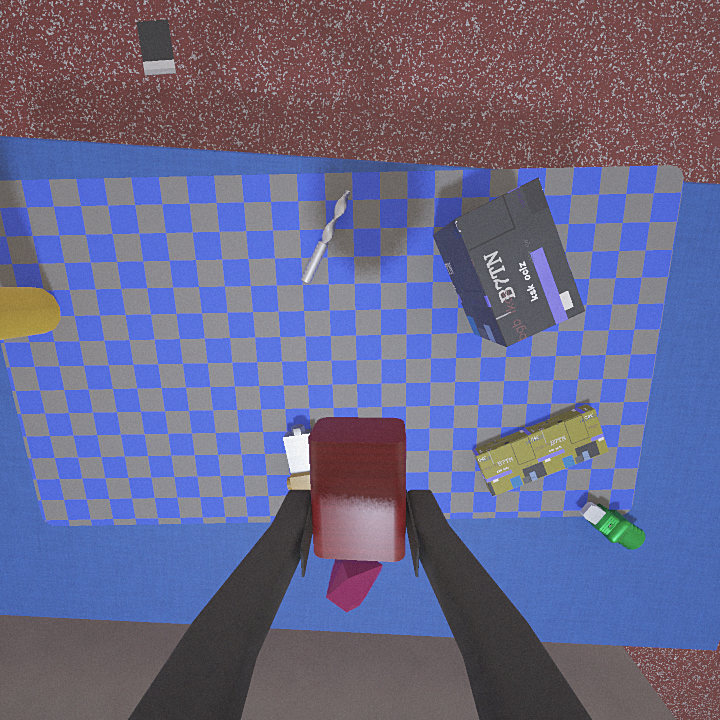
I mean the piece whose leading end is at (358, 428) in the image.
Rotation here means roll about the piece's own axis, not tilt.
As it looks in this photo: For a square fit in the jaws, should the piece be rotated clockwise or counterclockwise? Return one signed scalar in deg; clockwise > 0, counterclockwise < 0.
-5
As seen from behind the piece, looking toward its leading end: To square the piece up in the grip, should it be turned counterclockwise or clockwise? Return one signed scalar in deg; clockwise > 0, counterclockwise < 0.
5
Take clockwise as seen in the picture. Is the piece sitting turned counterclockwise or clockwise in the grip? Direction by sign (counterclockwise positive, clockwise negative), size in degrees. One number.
-5
